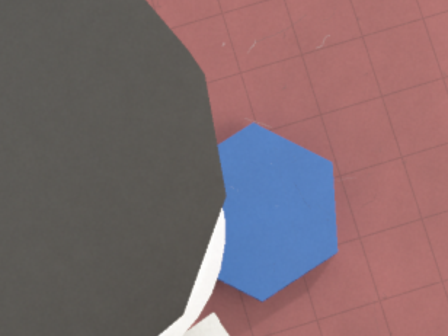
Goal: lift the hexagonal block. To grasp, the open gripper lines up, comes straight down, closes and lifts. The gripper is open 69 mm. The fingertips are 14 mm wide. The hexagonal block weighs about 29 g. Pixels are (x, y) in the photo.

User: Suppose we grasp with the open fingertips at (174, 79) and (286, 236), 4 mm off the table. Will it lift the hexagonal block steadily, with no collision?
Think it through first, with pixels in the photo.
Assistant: Way in: a finger hits the hexagonal block at (271, 247).
Answer: No
